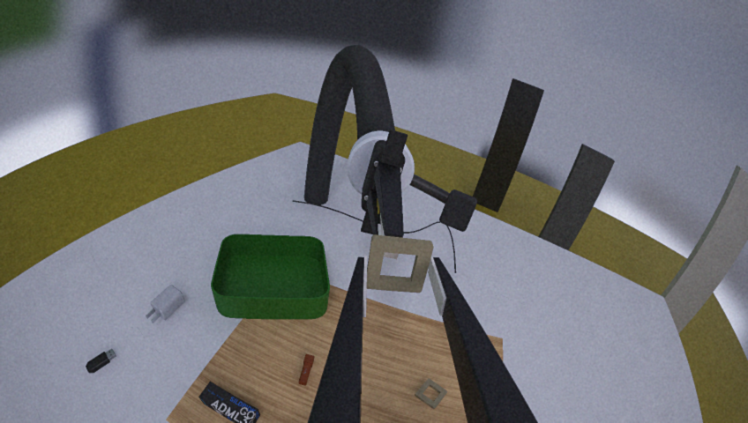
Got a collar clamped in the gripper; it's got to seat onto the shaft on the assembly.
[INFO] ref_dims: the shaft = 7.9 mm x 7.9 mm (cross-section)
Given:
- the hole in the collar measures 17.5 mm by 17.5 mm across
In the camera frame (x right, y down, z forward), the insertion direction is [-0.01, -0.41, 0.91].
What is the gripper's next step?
Turn the collar 8 degrees clockwise, as seen from its rear end. Then guide it straight on.
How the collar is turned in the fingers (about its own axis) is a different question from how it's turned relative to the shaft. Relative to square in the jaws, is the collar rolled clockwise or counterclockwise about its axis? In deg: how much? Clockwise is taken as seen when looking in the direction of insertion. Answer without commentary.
clockwise, 6 degrees
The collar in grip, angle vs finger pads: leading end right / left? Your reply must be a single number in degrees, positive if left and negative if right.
0
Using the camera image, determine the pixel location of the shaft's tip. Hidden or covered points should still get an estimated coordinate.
(392, 252)
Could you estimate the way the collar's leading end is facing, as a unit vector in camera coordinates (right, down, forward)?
[-0.02, -0.41, 0.91]
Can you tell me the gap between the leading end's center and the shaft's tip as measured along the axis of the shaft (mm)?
9.5 mm
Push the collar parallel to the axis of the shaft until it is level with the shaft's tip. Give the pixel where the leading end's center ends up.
(396, 253)
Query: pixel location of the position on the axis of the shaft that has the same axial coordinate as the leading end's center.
(393, 261)
